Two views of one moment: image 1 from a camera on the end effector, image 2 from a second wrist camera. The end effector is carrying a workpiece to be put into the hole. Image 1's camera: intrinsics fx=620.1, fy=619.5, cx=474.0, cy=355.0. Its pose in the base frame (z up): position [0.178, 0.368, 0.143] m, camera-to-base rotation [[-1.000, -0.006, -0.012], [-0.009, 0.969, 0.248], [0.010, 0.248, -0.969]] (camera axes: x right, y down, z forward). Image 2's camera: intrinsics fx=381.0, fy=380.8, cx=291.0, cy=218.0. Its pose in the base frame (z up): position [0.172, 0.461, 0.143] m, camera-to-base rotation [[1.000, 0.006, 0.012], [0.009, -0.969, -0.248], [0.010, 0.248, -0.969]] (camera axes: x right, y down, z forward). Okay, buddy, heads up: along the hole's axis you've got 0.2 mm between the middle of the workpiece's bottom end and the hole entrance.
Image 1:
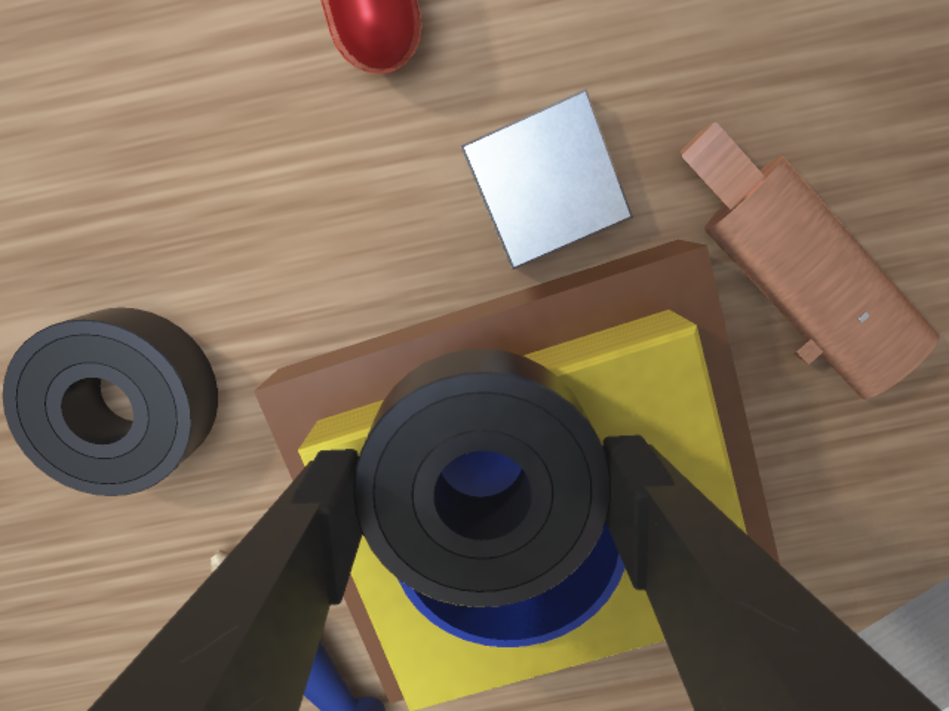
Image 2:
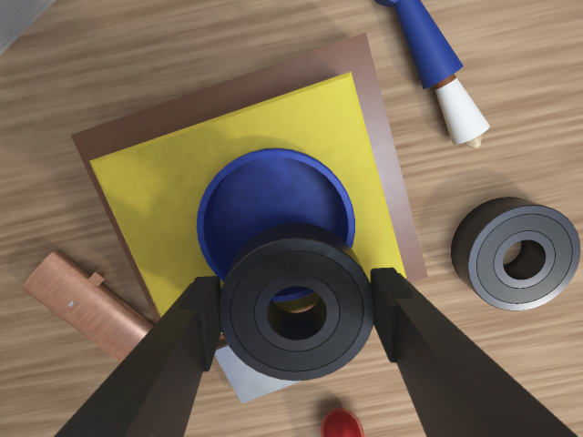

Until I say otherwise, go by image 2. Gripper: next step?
Move the workpiece 5.9 mm left and 18.1 mm to the near side. Then push it straight in.
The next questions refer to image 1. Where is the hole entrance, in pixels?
(510, 546)
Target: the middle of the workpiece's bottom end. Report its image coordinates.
(480, 457)
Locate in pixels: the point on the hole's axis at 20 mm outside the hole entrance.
(518, 616)
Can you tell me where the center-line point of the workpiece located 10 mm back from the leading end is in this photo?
(482, 482)
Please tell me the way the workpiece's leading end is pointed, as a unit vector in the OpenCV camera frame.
[-0.01, -0.25, 0.97]
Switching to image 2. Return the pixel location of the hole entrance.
(276, 229)
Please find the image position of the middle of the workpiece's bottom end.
(295, 289)
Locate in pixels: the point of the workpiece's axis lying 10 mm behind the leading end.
(296, 304)
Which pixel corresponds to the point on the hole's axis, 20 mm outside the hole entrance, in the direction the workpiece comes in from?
(273, 253)
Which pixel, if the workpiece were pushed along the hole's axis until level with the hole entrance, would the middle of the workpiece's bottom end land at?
(295, 288)
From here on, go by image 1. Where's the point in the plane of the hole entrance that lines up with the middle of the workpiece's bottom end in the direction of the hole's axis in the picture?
(480, 457)
